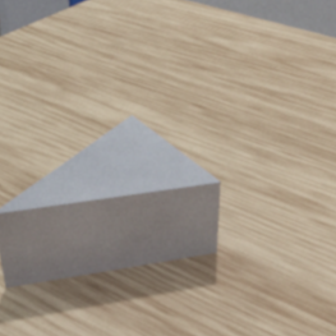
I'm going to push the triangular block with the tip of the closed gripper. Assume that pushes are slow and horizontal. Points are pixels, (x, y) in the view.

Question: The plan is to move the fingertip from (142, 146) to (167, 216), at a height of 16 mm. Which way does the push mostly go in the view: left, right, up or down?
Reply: down

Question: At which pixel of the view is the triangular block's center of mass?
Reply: (120, 202)

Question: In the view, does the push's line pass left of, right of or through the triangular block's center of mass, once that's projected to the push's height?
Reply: Right of it

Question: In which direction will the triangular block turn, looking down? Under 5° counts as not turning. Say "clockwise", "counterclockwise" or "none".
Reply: clockwise
